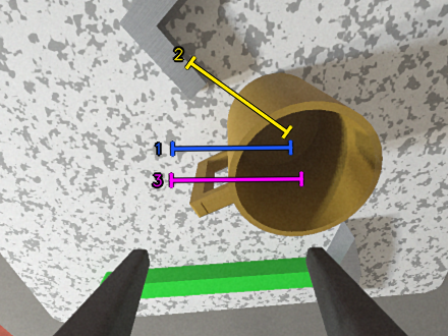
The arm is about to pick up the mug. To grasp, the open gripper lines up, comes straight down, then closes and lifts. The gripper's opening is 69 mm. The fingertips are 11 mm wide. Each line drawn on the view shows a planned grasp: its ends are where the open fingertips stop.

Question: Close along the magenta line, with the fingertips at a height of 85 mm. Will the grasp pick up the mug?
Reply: Yes
